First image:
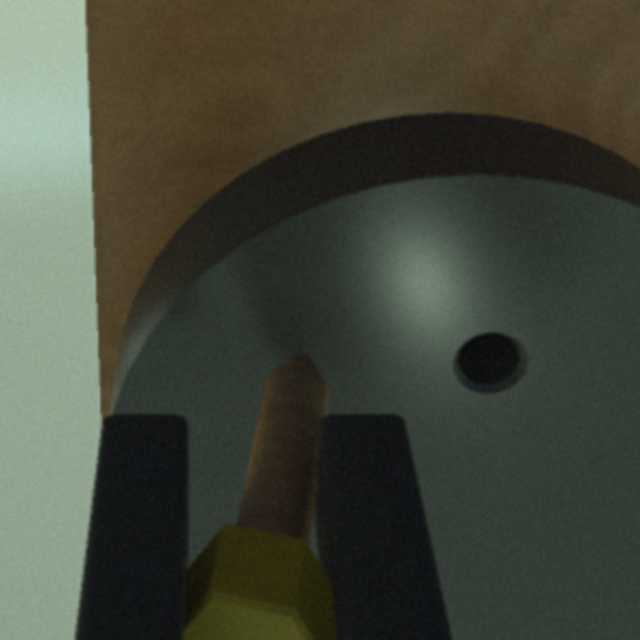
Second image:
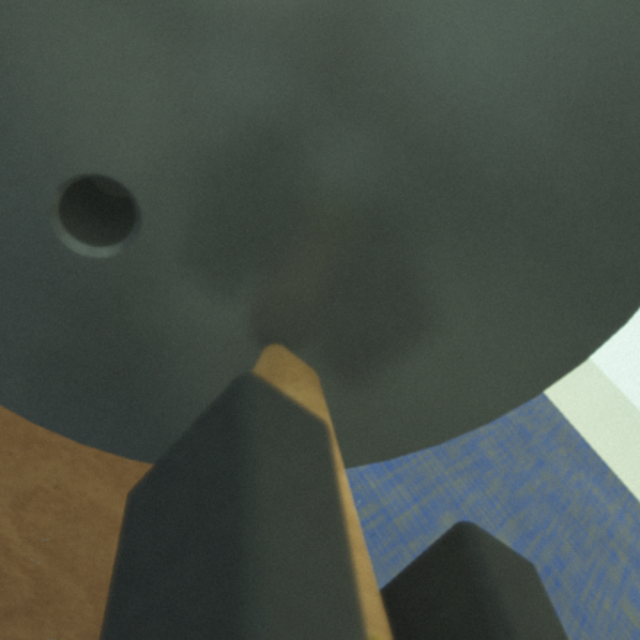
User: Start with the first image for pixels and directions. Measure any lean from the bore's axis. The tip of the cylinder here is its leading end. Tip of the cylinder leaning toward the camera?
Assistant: No

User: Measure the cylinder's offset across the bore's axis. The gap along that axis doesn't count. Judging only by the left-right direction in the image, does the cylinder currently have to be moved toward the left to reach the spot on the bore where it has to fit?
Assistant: No

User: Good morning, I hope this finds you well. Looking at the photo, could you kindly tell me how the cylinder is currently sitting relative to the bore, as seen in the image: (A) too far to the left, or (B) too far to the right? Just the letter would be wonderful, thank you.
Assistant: A

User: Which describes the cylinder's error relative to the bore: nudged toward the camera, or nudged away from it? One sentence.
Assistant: It's nudged toward the camera.

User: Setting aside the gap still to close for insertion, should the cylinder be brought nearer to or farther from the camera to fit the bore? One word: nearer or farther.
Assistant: farther

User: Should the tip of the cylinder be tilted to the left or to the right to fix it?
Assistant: The tip should be tilted to the left.

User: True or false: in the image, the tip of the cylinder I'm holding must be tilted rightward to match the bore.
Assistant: False
